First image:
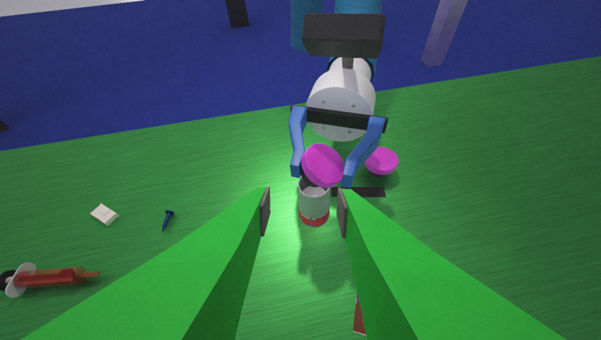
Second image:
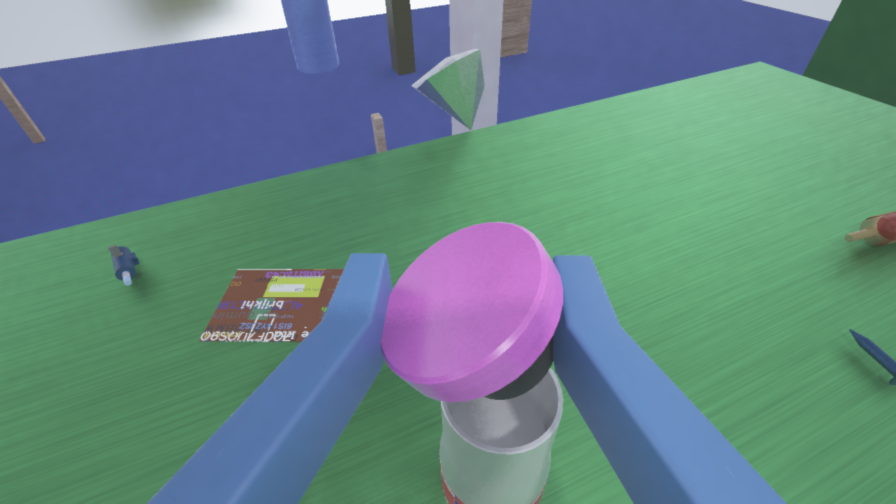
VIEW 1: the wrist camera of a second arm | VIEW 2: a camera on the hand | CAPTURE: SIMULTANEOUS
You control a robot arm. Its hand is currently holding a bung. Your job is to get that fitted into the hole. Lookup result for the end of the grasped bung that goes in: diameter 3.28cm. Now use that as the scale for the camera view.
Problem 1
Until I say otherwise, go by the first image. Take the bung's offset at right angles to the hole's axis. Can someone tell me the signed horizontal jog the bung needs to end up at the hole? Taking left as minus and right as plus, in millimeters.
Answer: +1.4 mm

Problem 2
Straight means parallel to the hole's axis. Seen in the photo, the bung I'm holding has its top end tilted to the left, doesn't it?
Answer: No

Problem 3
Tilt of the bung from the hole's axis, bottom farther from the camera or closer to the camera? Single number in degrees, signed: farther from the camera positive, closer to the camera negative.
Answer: 7

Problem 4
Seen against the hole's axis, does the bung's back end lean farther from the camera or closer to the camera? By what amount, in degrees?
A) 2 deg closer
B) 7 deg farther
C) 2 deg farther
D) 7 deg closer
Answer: D

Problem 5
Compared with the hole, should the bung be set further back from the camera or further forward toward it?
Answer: Further back

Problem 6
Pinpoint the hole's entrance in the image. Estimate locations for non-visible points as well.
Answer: (313, 183)

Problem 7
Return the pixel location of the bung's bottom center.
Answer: (312, 175)

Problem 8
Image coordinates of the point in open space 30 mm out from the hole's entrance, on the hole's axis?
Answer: (313, 166)

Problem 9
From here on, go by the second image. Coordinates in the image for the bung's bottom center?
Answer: (508, 351)

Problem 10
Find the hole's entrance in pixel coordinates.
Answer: (501, 391)

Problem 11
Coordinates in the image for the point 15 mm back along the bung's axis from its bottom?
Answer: (481, 321)

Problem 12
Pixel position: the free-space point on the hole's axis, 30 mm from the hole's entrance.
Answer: (508, 329)

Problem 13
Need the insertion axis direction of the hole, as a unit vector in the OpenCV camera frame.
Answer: [0.03, 0.73, 0.68]

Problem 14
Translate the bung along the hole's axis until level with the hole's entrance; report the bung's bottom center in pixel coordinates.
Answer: (503, 385)

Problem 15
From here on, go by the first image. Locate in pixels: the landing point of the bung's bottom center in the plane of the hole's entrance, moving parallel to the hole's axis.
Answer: (312, 185)

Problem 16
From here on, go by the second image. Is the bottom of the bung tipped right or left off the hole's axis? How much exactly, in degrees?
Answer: 30 deg right

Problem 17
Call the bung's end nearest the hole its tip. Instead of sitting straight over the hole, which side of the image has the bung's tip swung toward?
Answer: Right
